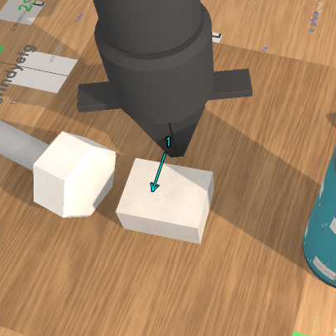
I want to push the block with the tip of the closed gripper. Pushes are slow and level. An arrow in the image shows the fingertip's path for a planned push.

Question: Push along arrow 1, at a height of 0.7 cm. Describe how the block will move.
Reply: It slides, and turns counterclockwise by about 25° (seen from above).
